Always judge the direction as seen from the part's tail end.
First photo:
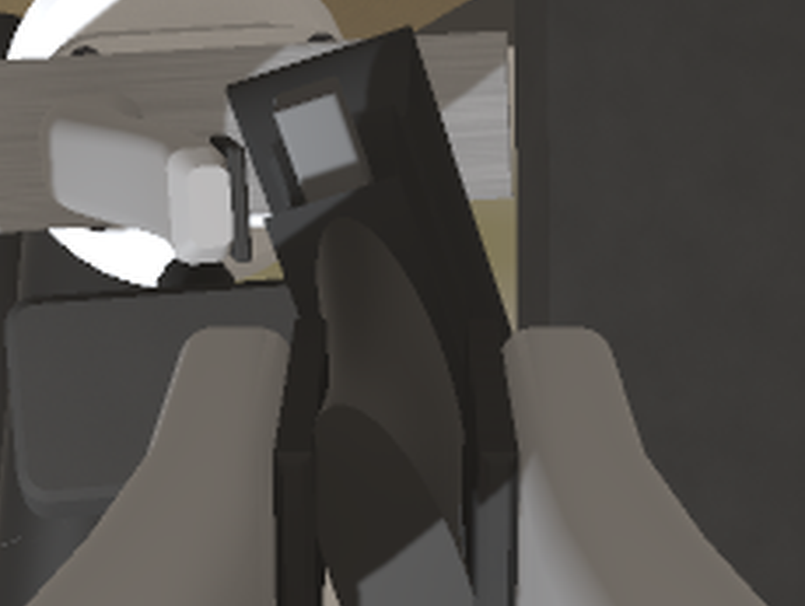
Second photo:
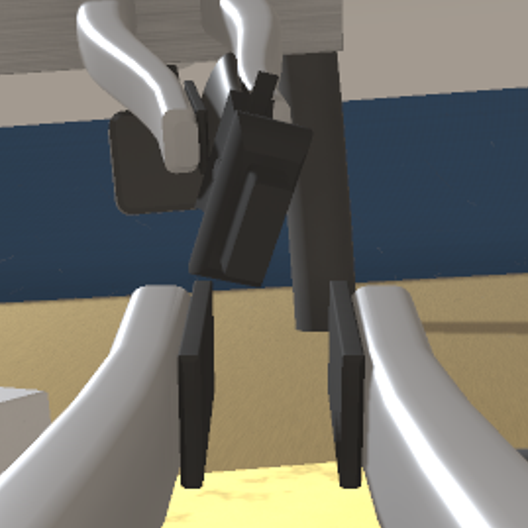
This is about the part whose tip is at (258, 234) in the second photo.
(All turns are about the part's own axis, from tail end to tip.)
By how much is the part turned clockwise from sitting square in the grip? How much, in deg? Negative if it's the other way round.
-18

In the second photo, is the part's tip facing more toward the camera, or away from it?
toward

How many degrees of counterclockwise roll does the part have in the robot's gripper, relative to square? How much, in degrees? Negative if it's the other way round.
18
